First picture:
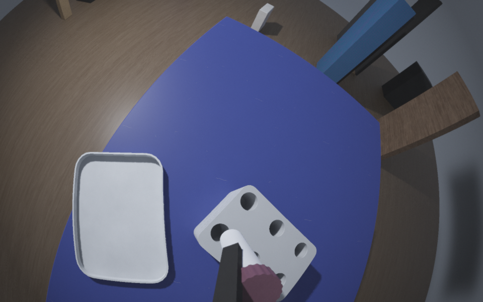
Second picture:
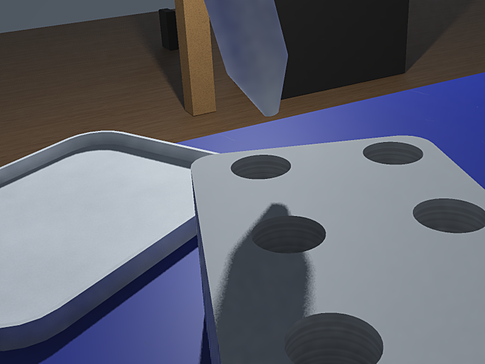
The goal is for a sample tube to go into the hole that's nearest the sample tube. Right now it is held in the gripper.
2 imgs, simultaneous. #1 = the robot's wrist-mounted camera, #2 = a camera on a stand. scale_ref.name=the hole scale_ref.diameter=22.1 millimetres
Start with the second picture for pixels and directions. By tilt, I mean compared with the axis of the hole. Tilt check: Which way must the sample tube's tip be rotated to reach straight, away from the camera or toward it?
The tip must be rotated 7.5° toward the camera.

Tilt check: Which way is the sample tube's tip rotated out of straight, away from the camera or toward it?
The tip is rotated 7.5° away from the camera.

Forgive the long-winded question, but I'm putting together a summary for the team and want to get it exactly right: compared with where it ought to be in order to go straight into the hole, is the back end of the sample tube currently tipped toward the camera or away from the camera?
Toward

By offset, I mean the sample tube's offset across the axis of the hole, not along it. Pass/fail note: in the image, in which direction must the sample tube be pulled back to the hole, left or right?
Left

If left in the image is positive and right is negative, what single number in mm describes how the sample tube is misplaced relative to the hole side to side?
-4.5 mm

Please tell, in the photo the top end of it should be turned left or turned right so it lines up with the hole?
right

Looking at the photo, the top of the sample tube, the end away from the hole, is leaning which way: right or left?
left
